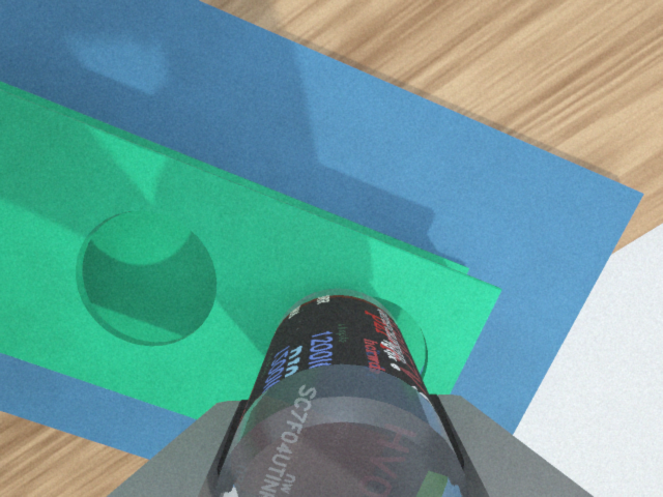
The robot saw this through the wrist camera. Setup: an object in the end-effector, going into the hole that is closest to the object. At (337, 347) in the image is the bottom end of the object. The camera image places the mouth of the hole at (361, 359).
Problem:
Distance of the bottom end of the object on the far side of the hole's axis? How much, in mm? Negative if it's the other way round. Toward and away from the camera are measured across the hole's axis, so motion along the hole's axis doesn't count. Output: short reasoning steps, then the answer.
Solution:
Leading end at (337, 347), hole at (361, 359)
Gap along the axis ≈ 0.1 mm
Pushed straight in, it lands at (337, 347)
Its miss has a component of 14.2 px nearer to the camera
Scale that way ≈ 3.64 px/mm
Offset = 14.2 / 3.64 = 3.9 mm
Answer: -3.9
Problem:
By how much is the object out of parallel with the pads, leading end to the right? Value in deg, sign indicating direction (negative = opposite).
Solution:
0
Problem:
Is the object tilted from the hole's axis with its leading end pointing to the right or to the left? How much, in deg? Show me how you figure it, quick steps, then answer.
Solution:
Leading end at (337, 347)
30 mm back along its center line: (339, 422)
If it were straight, that would be at (339, 422)
The difference has a component of 0.0 px to the left
At about 5.7 px/mm, that's 0.0 / 5.7 = 0.0 mm
Its tail end leans asin(0.0 / 30) = 0° that way
Answer: 0 degrees
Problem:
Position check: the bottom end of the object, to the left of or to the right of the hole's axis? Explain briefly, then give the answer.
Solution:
Leading end at (337, 347), hole at (361, 359)
Gap along the axis ≈ 0.1 mm
Pushed straight in, it lands at (337, 347)
Its miss has a component of 22.4 px to the left
Scale that way ≈ 3.91 px/mm
Offset = 22.4 / 3.91 = 5.7 mm
Answer: Left
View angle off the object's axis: 25 degrees
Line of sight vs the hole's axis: 27 degrees
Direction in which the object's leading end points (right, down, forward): [-0.01, -0.19, 0.98]
